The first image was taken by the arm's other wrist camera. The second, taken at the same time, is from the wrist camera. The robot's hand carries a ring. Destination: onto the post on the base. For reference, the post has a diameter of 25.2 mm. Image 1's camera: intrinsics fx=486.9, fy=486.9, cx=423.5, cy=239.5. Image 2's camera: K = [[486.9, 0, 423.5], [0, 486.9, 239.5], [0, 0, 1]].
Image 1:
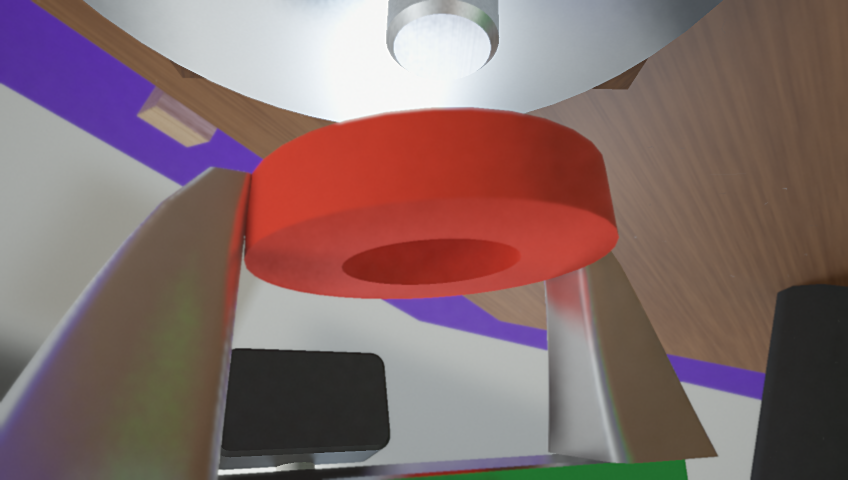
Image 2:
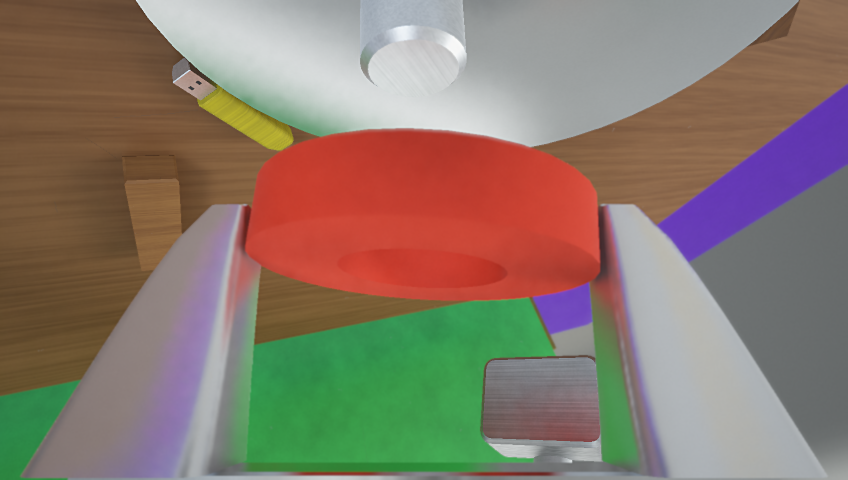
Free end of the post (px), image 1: [442, 50]
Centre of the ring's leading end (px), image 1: [427, 200]
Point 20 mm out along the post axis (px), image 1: [440, 129]
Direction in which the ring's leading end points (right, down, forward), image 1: [-0.06, -0.95, 0.30]
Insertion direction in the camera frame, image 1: [0.03, -0.95, 0.32]
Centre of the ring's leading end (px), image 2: [425, 209]
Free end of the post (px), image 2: [413, 70]
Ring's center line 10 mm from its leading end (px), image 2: [422, 255]
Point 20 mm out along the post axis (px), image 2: [416, 146]
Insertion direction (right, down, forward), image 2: [-0.03, -0.95, 0.30]
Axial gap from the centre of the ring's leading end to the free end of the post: 36 mm
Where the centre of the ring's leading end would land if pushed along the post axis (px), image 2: [420, 65]
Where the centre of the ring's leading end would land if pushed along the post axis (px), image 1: [431, 53]
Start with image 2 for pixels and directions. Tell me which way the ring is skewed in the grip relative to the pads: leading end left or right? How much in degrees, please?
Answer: Right, 3.4°
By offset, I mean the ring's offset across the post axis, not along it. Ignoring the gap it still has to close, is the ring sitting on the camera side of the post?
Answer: Yes
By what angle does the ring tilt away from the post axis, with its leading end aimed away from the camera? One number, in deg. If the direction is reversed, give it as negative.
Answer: -1.1
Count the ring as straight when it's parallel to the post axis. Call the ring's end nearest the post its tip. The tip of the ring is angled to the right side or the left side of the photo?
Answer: It is angled to the right side.
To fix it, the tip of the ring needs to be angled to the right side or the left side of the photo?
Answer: It needs to be angled to the left side.
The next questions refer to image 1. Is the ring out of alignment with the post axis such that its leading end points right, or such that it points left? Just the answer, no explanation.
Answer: Left
